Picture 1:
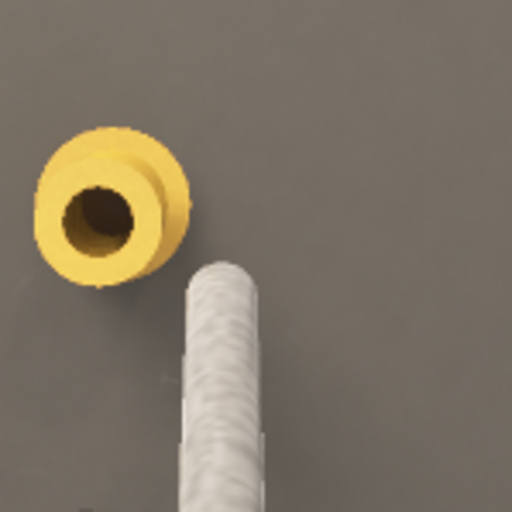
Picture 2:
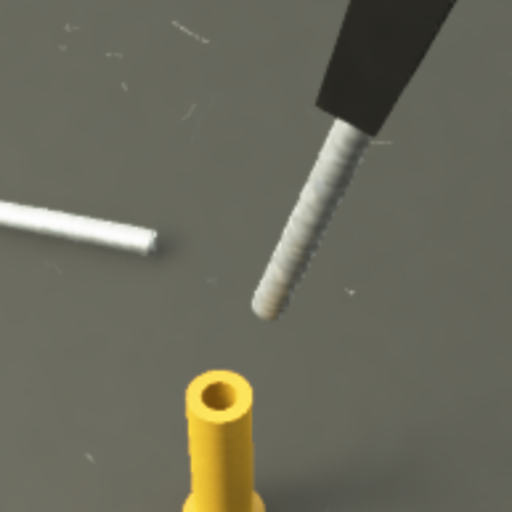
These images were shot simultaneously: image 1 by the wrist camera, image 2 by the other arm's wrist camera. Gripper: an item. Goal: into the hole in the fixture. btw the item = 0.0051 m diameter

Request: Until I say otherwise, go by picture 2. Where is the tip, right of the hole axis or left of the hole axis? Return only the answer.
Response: Right
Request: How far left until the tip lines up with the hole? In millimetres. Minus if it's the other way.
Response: 7.3
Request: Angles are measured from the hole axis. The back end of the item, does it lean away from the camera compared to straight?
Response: No
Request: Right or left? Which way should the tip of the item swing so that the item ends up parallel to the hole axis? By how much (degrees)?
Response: Right, 15.6°
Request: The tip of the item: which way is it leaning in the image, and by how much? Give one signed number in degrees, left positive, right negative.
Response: 15.6°
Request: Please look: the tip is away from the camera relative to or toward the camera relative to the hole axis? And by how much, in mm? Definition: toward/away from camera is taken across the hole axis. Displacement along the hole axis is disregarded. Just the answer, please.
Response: Away, 7.5 mm
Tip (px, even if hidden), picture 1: (222, 292)
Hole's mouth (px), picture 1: (98, 222)
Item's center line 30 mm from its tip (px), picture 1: (221, 469)
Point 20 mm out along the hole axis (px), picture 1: (86, 236)
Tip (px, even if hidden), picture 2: (267, 309)
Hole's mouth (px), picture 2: (219, 396)
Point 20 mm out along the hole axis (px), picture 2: (215, 305)
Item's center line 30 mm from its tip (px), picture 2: (331, 177)
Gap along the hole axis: 10.8 mm
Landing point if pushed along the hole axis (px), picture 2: (267, 356)
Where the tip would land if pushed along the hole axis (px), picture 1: (220, 281)
